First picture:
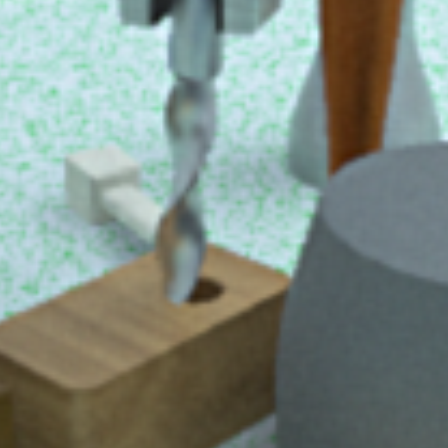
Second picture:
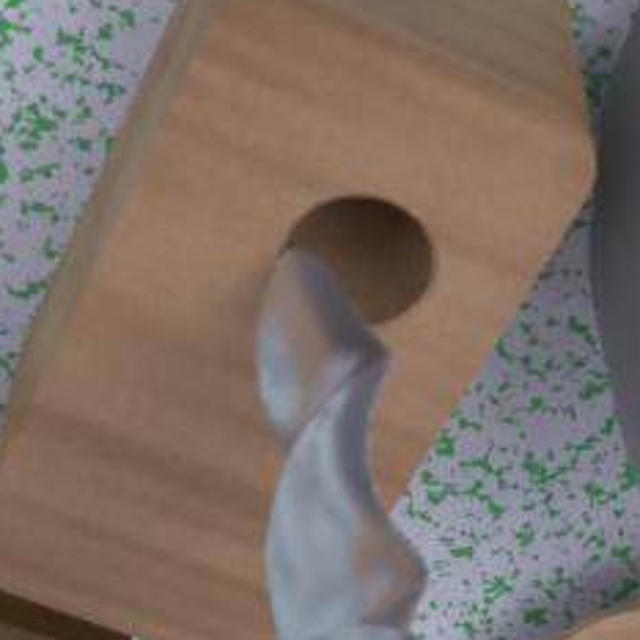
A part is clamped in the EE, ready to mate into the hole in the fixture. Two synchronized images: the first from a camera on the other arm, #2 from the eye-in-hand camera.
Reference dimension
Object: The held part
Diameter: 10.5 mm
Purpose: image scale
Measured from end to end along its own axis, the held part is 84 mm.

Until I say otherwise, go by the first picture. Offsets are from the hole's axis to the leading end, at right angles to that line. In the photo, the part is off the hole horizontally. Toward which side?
The left side
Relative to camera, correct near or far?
Far
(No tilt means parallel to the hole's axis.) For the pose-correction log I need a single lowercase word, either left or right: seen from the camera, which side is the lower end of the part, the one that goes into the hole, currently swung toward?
left
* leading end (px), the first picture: [175, 292]
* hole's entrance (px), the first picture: [194, 289]
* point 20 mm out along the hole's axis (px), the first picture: [194, 199]
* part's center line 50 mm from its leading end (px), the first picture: [195, 54]
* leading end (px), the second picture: [320, 301]
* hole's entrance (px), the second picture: [358, 266]
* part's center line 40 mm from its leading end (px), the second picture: [352, 619]
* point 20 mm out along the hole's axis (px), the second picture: [355, 414]
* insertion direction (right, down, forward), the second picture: [0.00, -0.60, 0.80]
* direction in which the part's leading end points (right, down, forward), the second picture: [-0.08, -0.57, 0.82]
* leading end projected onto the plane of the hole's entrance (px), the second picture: [320, 299]
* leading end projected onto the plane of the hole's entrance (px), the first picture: [175, 293]
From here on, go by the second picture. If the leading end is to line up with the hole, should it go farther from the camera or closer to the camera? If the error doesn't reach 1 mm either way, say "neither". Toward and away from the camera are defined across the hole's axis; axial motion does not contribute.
closer
